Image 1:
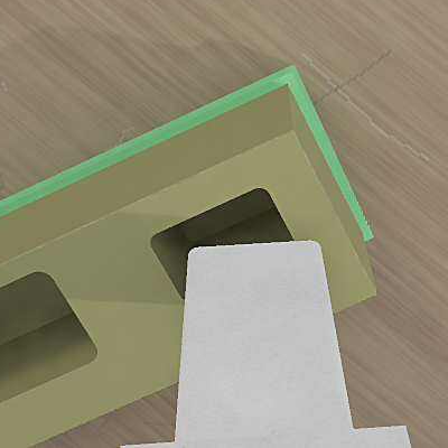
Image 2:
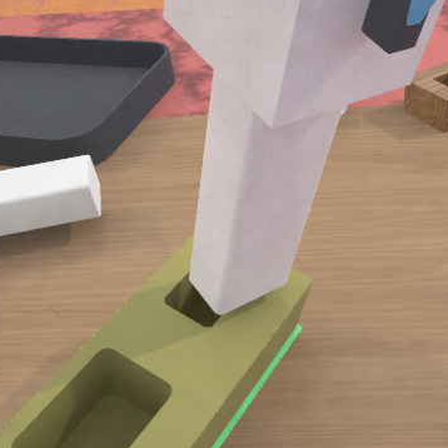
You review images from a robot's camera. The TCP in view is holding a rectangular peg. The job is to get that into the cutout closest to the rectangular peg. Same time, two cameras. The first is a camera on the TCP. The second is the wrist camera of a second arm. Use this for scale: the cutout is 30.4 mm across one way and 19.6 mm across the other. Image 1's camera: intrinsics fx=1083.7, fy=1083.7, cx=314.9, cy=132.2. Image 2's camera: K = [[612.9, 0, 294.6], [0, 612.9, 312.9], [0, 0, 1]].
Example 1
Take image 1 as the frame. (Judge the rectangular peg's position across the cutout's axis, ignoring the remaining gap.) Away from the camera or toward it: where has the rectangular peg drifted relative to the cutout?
Away from it
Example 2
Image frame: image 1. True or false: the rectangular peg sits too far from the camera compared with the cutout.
True
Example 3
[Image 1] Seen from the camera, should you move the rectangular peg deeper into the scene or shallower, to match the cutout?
Shallower
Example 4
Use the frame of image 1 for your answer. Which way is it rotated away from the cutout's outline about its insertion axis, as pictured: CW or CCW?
CW
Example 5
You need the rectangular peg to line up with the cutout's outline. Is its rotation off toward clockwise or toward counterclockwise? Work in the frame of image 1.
It's off toward clockwise.
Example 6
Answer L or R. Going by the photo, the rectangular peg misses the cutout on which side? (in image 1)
R
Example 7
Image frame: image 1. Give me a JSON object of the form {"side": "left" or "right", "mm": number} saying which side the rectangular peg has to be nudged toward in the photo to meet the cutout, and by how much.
{"side": "left", "mm": 7.4}
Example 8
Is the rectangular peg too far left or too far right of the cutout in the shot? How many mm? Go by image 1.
Right, 7.4 mm
